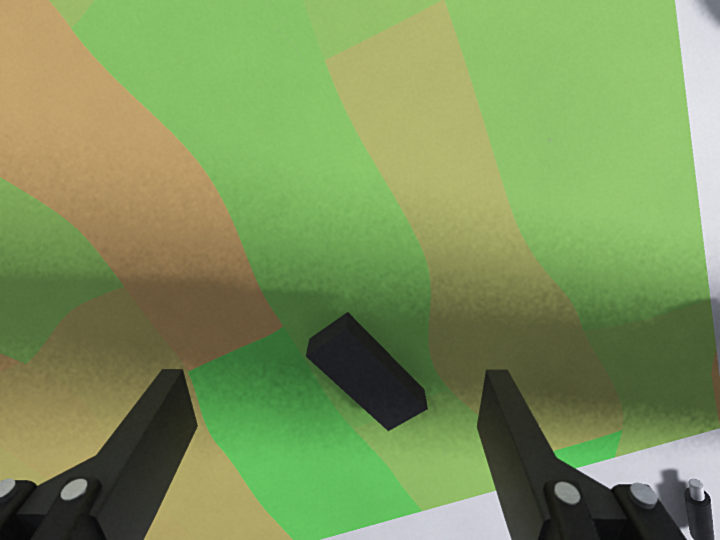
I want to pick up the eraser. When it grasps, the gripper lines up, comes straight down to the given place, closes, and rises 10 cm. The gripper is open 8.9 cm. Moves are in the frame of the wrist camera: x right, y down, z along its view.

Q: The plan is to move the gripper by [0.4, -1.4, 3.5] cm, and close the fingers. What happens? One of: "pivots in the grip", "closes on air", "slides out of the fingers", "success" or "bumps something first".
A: success

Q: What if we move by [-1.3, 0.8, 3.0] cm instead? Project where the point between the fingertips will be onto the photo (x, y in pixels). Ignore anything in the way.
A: [305, 395]

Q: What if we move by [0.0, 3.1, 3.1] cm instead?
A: [339, 453]

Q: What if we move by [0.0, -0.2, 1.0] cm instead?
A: [336, 383]
